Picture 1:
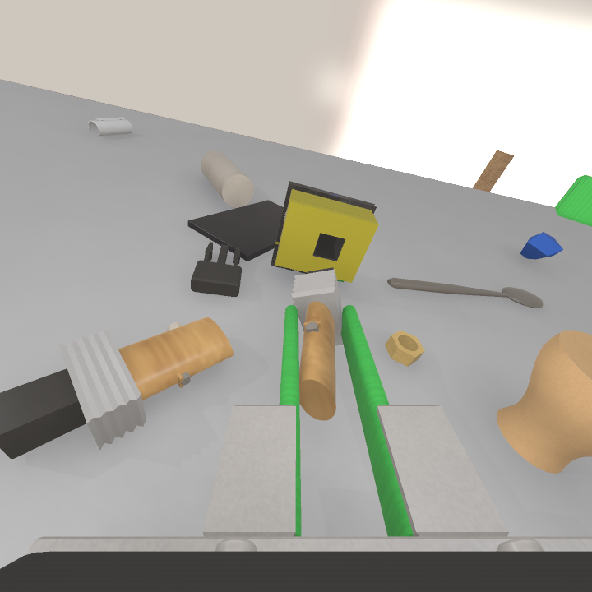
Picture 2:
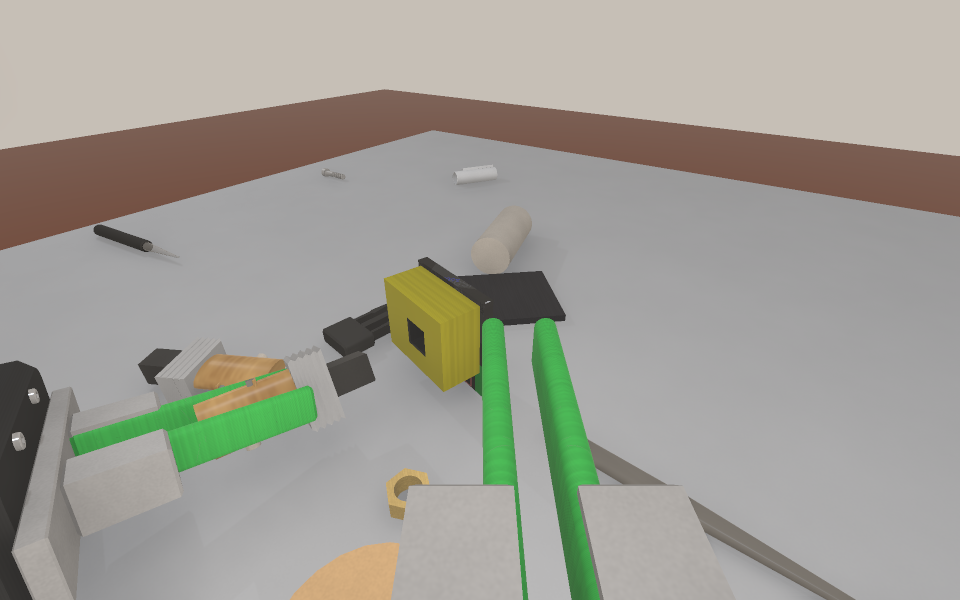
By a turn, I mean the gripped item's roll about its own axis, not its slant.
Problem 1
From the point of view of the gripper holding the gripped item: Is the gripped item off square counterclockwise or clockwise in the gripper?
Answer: Counterclockwise
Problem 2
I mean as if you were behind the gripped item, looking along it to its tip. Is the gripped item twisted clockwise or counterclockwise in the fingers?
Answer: Counterclockwise
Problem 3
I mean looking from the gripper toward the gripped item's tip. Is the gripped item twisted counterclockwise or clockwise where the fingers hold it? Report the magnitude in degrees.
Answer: Counterclockwise, 15°
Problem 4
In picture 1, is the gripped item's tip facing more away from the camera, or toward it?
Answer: Away
